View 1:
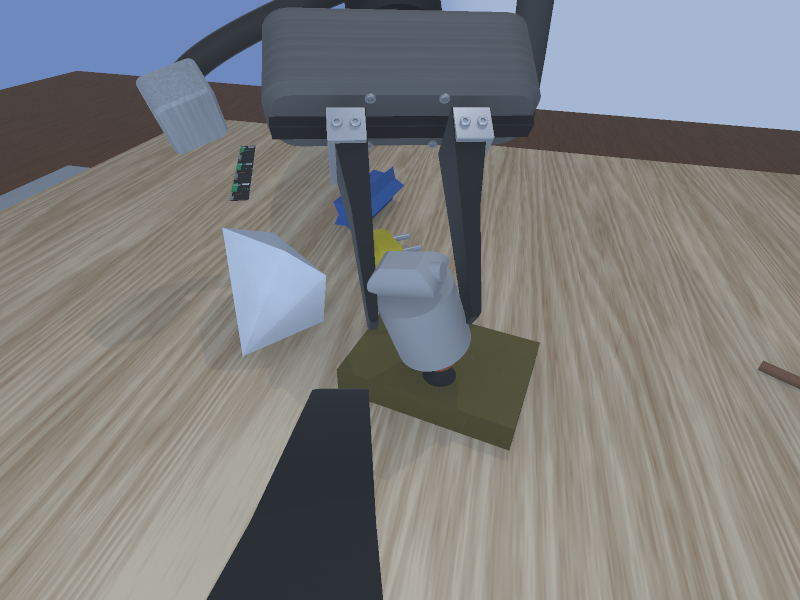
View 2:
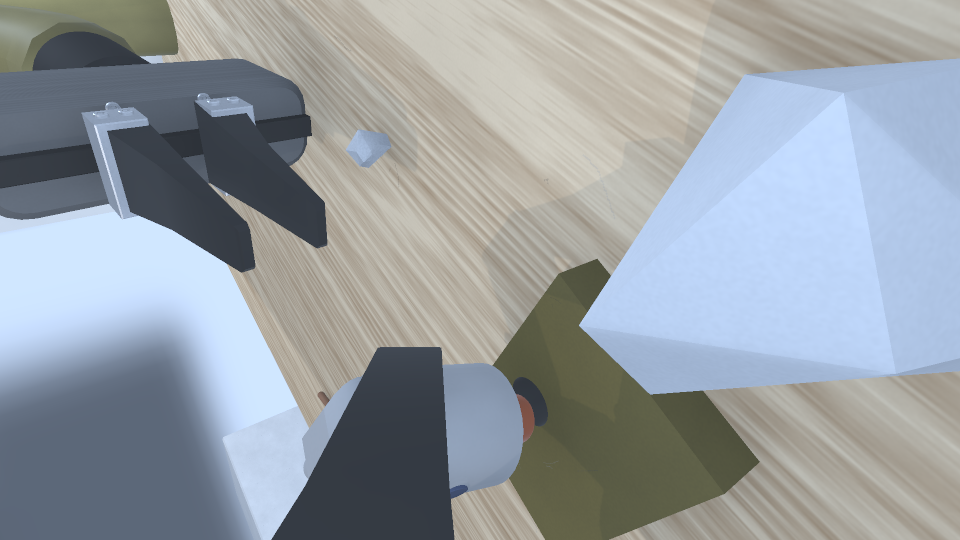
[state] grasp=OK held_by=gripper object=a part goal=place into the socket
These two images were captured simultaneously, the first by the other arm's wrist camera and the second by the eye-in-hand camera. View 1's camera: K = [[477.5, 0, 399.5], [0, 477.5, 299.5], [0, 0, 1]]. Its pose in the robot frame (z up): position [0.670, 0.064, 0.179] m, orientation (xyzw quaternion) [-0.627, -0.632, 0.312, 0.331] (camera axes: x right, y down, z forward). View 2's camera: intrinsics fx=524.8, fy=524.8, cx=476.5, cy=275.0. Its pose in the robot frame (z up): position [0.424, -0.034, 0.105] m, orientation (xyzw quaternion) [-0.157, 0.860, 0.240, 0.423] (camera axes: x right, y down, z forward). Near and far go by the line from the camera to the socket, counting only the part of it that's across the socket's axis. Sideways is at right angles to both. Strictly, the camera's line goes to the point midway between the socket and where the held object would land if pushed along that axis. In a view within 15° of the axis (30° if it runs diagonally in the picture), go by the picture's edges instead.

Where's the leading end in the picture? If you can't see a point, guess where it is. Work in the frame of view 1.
[441, 360]

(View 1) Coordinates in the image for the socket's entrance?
[439, 374]

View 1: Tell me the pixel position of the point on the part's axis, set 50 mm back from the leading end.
[411, 284]

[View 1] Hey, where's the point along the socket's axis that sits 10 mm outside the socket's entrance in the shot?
[440, 359]

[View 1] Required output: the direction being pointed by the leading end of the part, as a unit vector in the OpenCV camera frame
[0.30, 0.70, 0.65]

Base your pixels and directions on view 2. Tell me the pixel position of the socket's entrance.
[529, 401]

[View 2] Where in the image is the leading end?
[518, 418]

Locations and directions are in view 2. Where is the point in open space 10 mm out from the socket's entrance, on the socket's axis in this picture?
[505, 414]

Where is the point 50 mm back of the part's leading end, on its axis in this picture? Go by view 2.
[369, 438]

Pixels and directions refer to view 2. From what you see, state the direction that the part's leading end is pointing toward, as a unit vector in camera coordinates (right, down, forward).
[0.80, 0.06, 0.60]

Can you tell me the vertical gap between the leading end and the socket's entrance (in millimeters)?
6.7 mm

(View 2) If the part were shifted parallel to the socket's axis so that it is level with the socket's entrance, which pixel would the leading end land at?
[535, 408]

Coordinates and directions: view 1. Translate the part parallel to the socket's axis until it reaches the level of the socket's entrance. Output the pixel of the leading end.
[440, 370]

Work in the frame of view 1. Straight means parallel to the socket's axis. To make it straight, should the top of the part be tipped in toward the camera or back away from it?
It should be tipped 9 degrees back away from the camera.

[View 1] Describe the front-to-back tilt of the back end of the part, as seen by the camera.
Leaning toward the camera

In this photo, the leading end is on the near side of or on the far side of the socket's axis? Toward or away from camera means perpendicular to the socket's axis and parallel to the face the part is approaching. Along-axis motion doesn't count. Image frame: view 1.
far side

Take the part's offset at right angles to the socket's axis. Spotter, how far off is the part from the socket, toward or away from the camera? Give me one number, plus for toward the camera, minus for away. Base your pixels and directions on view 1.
-2.9 mm

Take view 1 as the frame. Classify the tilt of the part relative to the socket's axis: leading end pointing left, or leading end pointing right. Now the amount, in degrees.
right, 18°

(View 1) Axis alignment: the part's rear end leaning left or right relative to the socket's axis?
left

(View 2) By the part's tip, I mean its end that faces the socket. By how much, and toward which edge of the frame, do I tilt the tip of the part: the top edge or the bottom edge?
15° toward the top edge

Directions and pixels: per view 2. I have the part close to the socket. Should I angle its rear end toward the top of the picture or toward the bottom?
Bottom
